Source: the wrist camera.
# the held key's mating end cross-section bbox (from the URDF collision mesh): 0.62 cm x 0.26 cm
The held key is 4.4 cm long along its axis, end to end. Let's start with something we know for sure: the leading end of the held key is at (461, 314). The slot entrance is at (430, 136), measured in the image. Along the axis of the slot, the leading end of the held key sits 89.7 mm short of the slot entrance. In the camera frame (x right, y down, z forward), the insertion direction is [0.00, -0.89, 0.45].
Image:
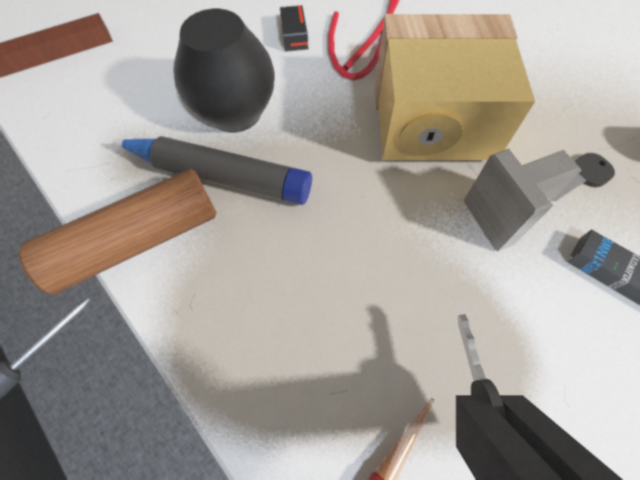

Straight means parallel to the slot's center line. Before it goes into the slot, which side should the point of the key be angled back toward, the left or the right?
It should be angled back toward the right.

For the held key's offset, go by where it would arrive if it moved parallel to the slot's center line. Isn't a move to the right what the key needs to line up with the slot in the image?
No

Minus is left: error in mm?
1.7 mm

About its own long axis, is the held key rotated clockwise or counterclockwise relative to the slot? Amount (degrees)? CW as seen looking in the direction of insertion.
Unclear from this view: somewhere between 14 degrees clockwise and 15 degrees counterclockwise. I'd look again from closer, or from another side.

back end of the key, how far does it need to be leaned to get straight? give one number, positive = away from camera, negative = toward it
-3°
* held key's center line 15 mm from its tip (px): (472, 353)
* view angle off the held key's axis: 79 degrees
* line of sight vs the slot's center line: 52 degrees
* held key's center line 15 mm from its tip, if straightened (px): (467, 354)
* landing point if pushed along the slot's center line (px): (434, 135)
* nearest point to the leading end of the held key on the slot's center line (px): (457, 315)
